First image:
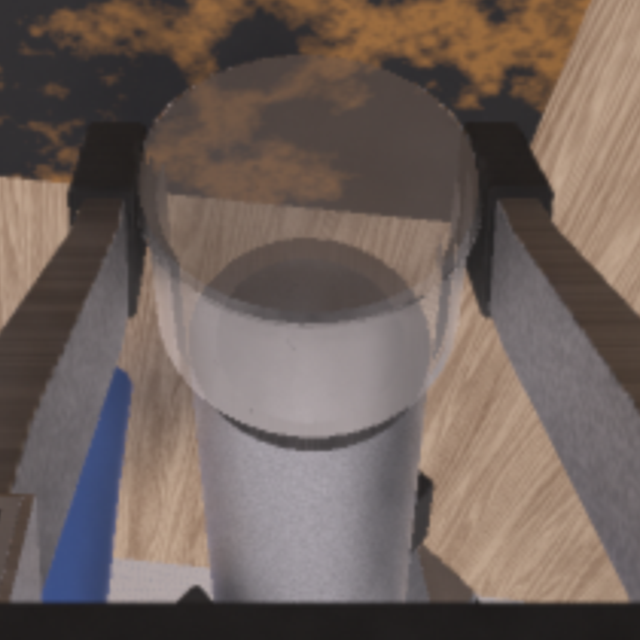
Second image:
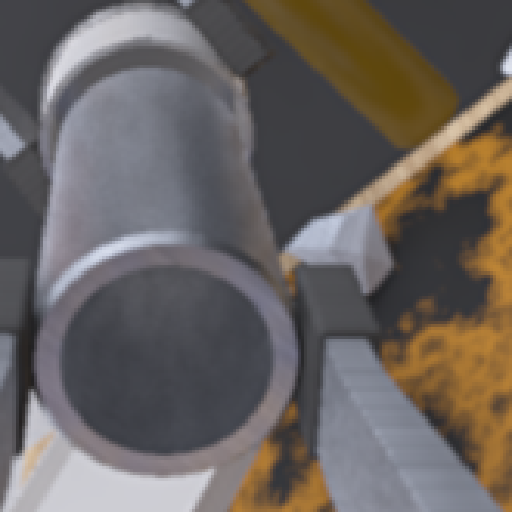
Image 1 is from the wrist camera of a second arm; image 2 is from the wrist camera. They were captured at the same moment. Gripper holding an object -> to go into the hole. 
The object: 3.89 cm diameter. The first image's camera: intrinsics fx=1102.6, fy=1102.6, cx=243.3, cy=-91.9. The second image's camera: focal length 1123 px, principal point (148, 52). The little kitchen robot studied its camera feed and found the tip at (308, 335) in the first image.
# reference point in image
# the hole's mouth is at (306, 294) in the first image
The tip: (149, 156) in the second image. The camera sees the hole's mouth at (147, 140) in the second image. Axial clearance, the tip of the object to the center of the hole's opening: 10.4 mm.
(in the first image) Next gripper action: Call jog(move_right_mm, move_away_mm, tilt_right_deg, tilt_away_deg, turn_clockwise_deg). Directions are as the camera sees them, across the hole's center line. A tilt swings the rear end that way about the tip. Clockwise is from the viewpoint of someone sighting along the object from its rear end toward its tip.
jog(-0.4, 0.0, 0, 0, 0)
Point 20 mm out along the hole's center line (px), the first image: (306, 370)
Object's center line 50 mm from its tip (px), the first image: (308, 500)
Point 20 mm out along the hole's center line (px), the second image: (149, 174)
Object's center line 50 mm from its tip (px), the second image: (158, 261)
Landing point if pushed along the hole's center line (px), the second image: (148, 139)
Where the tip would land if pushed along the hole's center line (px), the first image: (309, 294)
